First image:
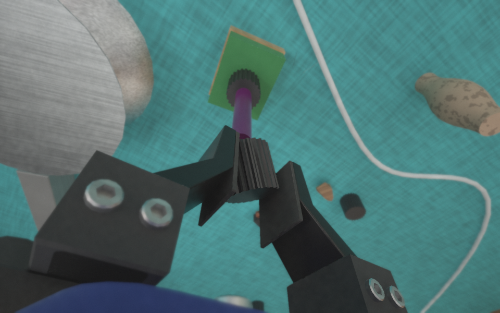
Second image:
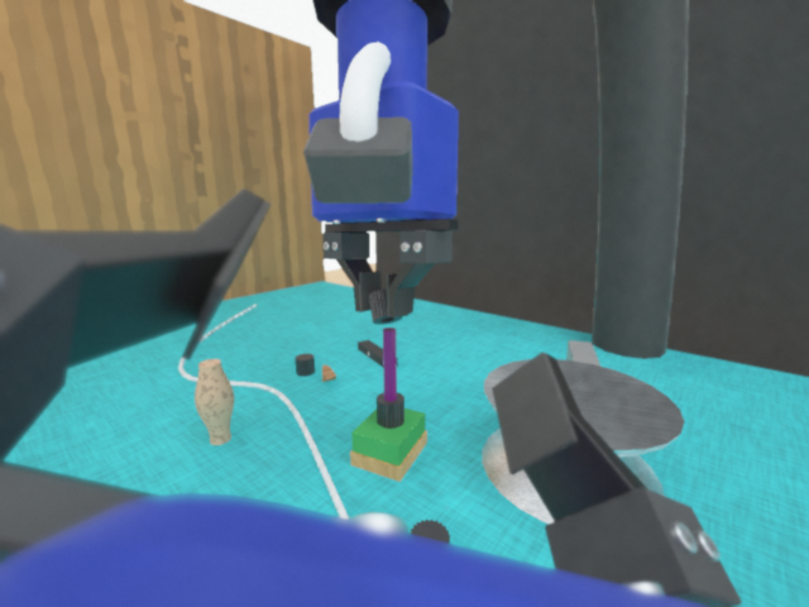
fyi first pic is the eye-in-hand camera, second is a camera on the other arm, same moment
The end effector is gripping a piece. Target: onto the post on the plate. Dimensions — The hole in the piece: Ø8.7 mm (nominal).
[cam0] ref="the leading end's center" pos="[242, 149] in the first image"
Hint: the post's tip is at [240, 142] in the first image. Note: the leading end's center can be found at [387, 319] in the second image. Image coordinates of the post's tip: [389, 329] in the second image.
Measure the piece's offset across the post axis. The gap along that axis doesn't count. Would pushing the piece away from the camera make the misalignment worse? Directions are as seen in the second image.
No
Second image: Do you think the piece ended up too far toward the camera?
Yes
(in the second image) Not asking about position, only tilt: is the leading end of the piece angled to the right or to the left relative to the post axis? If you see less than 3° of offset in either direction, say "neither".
Right
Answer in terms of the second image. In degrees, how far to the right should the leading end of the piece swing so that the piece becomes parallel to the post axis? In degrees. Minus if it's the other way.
-8.4
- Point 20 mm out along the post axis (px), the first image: [239, 177]
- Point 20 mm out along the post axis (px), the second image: [388, 298]
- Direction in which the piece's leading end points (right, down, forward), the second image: [0.17, 0.93, -0.31]
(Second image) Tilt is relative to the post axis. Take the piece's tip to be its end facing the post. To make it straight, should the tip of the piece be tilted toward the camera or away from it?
The tip should be tilted 33.9° away from the camera.
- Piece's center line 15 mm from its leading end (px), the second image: [383, 297]
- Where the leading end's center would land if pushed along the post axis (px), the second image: [387, 330]
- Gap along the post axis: 6.6 mm
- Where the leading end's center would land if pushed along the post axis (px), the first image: [243, 139]
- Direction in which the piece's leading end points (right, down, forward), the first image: [-0.21, -0.91, 0.36]
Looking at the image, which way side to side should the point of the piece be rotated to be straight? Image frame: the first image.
Right
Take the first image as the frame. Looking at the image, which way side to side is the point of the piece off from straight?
Left
